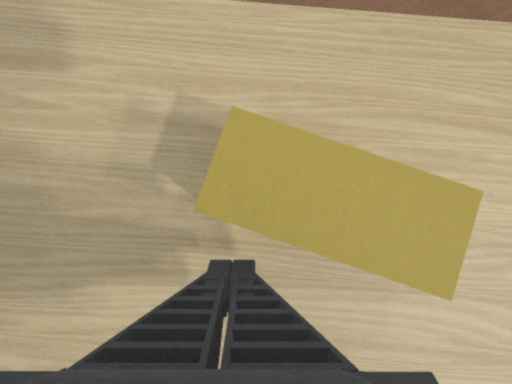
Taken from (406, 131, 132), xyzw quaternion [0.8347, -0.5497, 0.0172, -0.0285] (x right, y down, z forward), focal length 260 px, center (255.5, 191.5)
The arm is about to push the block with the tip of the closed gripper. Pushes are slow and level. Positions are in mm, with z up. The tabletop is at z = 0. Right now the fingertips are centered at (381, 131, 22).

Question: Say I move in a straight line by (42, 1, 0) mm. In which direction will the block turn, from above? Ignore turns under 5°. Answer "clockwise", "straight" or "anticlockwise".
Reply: clockwise

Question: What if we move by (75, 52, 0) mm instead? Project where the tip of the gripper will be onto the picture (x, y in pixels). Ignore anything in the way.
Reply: (192, 58)

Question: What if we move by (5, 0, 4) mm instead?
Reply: (236, 257)
